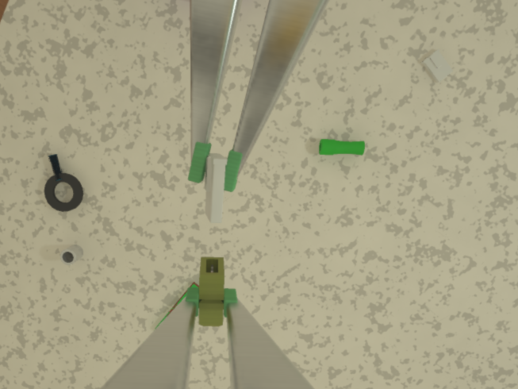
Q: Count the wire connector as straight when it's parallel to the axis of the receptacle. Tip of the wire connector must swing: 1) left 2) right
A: 2
